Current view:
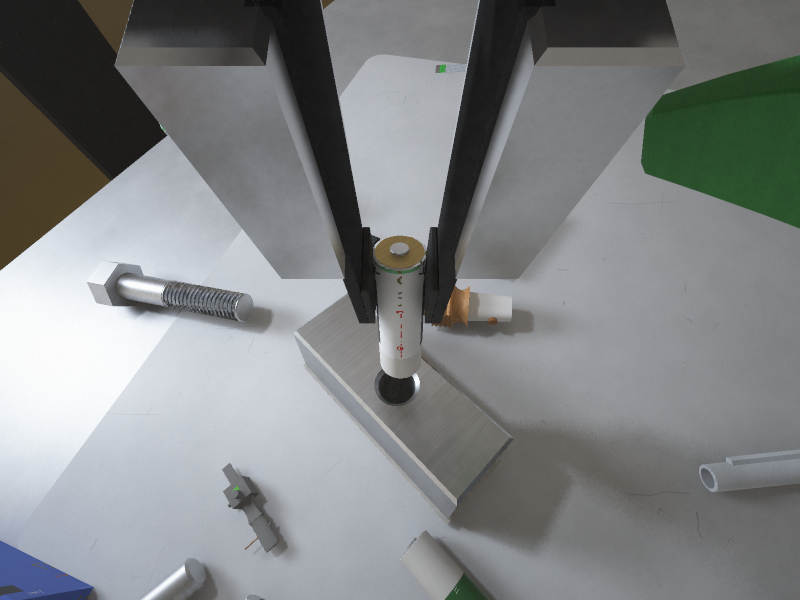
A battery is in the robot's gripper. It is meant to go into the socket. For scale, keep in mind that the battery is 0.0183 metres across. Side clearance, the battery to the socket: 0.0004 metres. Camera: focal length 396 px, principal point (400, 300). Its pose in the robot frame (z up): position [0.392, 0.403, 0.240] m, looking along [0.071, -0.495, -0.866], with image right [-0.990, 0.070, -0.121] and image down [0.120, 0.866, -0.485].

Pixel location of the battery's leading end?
(400, 361)
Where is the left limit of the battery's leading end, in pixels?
(380, 361)
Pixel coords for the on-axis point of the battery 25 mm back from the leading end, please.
(400, 326)
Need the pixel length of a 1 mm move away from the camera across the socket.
1.8
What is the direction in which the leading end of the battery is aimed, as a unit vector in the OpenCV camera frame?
[0.01, 0.68, 0.74]
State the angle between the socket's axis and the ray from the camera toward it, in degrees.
24.1°
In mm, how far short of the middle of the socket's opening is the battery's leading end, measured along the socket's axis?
26.4 mm
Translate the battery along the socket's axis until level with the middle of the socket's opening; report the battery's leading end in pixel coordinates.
(400, 385)
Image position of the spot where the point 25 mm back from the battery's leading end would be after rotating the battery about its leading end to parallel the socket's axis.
(400, 332)
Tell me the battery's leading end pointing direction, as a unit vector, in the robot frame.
[0.13, 0.22, -0.97]
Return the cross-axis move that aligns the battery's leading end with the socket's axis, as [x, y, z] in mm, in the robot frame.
[1.8, -0.8, 0.2]
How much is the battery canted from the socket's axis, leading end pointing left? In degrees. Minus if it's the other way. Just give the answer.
-0.4
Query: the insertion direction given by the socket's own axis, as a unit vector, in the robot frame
[0.13, 0.11, -0.99]
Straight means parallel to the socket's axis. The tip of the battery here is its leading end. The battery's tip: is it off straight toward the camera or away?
Toward, by 6.4°.
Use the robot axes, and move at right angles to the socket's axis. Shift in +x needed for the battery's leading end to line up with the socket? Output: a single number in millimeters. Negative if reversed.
1.8
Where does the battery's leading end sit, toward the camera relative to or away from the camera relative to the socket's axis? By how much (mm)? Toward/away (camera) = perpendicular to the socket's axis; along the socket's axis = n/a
Toward, 0.6 mm
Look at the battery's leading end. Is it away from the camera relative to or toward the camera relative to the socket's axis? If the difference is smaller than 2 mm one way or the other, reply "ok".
ok
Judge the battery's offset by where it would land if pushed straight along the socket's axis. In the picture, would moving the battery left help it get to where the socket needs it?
Yes
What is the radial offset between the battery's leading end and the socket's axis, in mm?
2.0 mm
